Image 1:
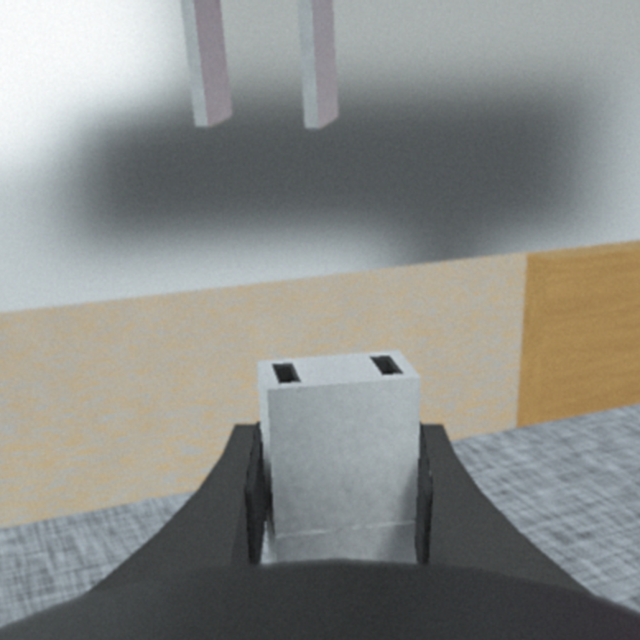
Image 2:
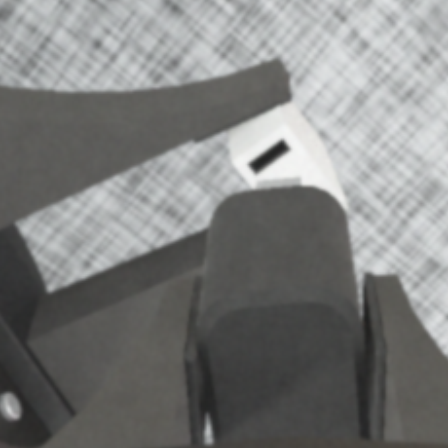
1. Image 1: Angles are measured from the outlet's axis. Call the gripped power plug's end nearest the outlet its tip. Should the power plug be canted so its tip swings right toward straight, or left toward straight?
Left
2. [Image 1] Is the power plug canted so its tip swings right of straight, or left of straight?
Right
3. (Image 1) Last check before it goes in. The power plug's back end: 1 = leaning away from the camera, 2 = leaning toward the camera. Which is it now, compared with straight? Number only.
2
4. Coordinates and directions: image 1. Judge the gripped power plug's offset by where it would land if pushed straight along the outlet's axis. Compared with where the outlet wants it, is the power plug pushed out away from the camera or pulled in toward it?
Pulled in
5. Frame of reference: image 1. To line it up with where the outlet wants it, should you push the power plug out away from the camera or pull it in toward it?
Push out
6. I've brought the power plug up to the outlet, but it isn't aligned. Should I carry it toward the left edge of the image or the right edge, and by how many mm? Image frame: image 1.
The right edge, 7.1 mm
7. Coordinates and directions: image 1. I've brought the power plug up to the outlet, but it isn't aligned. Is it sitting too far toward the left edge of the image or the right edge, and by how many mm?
The left edge, 7.1 mm
